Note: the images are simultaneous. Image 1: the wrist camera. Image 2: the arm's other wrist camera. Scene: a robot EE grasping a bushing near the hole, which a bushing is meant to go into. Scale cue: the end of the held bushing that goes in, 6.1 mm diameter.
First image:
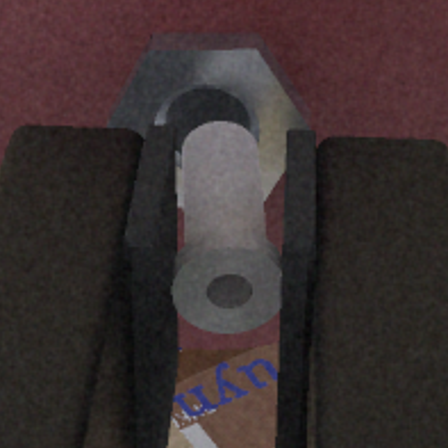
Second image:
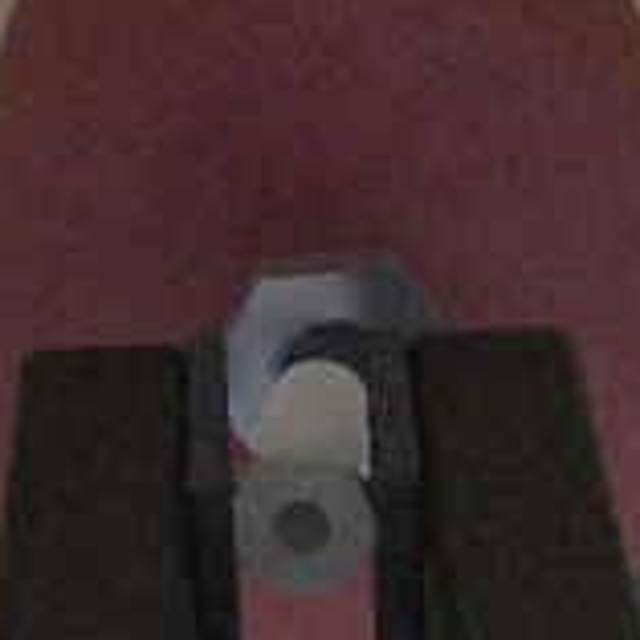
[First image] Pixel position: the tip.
x=219, y=152

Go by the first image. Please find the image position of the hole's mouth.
x=207, y=130

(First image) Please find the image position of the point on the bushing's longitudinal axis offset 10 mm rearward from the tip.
x=225, y=233

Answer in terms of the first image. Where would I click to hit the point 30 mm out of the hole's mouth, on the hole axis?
x=178, y=365

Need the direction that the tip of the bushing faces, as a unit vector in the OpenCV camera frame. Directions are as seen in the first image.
[-0.08, -0.64, 0.76]

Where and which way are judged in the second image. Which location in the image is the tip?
x=319, y=405

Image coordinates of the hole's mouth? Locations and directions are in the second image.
x=336, y=378

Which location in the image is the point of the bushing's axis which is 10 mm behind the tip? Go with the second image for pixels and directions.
x=308, y=477

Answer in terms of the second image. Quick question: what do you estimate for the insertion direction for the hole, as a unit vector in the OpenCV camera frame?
[0.04, -0.40, 0.92]

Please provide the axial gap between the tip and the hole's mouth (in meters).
0.0033 m

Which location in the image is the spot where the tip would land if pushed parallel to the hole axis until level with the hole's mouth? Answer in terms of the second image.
x=317, y=379

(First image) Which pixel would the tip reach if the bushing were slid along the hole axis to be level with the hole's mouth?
x=222, y=131

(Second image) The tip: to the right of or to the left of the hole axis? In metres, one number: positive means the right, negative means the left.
-0.0012

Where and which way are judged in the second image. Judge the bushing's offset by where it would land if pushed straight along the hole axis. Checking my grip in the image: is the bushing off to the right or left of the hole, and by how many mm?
Left, 1.2 mm

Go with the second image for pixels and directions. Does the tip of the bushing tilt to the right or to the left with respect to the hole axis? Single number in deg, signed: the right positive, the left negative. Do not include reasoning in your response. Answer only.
+5

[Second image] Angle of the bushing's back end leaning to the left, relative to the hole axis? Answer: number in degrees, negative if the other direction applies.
+5

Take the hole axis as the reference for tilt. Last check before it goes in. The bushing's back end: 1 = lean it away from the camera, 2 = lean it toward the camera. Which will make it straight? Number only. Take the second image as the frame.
1

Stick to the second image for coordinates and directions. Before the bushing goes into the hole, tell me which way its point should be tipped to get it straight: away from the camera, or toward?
Toward

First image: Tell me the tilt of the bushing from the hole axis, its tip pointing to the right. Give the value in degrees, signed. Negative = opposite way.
-6

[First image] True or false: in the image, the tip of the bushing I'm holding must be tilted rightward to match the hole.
True
